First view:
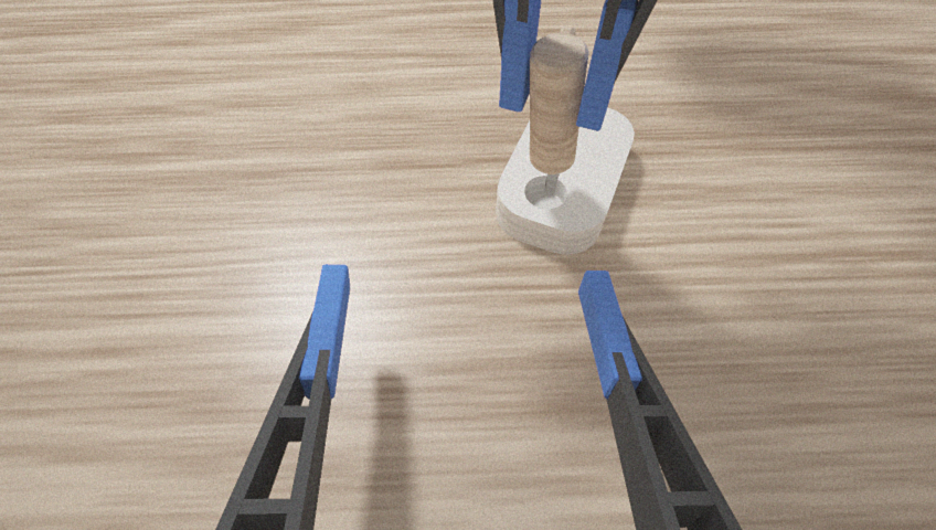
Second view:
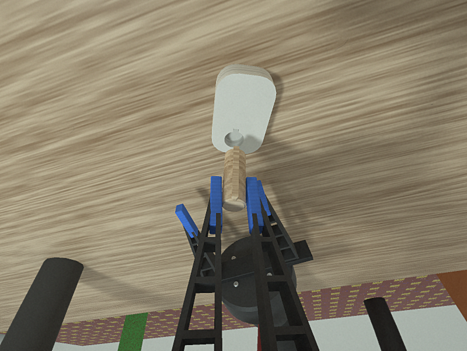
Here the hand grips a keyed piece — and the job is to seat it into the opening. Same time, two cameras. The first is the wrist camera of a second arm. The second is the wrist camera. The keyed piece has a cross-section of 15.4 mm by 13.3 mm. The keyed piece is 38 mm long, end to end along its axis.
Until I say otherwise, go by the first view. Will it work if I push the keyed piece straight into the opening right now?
No. Tilt the keyed piece's back end 4° to the right and 4° further from the camera, pivoting on its leading end. Twist it 3° clockwise, as seen from its back end. Then guide it straight in.
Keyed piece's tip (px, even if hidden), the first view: (552,158)
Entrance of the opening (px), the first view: (545,192)
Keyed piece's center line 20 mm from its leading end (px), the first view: (555,108)
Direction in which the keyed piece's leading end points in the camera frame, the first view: [0.10, 0.46, 0.88]
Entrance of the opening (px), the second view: (234,139)
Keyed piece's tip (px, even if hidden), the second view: (235,154)
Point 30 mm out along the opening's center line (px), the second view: (236,170)
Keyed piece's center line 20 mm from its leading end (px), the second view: (234,179)
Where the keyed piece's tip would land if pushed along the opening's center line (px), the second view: (234,139)
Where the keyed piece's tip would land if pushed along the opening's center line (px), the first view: (545,192)
